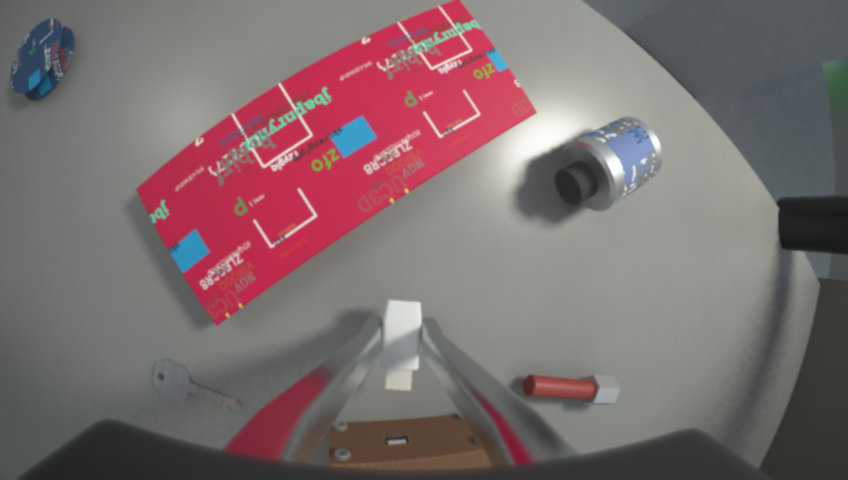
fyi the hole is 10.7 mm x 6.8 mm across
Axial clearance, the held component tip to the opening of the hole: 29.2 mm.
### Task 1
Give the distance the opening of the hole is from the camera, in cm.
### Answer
17.0 cm

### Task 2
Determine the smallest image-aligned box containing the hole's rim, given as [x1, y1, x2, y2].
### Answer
[384, 435, 410, 444]

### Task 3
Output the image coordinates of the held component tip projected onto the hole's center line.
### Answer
[396, 383]

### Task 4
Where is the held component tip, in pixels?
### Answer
[397, 387]

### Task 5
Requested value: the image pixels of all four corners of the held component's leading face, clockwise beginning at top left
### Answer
[385, 385], [410, 386], [410, 390], [385, 389]

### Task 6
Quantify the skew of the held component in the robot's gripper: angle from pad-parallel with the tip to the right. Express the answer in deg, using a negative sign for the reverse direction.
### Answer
-3

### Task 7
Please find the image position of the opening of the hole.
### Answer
[396, 439]

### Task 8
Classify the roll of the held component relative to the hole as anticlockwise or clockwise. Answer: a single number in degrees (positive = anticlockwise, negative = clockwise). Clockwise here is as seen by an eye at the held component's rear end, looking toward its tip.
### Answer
-10

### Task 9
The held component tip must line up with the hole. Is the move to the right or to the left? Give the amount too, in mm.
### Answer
left, 0.4 mm

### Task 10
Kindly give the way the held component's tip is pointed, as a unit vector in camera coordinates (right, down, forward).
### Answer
[-0.07, 0.99, -0.11]

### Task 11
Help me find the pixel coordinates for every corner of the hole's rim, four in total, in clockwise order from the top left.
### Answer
[384, 436], [407, 435], [410, 442], [386, 444]

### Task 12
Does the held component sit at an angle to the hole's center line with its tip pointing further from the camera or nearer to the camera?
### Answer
nearer

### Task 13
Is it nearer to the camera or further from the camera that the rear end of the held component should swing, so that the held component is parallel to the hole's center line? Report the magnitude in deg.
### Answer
nearer, 9°

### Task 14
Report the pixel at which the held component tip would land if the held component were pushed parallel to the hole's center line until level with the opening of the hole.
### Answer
[397, 445]

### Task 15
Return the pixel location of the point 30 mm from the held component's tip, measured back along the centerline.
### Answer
[402, 317]

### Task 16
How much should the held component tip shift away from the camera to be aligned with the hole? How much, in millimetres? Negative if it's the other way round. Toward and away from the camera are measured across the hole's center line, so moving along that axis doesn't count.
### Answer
+4.5

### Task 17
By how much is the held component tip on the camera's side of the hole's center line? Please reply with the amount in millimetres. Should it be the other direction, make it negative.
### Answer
+4.5

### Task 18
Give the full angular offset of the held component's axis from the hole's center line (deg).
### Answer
9°
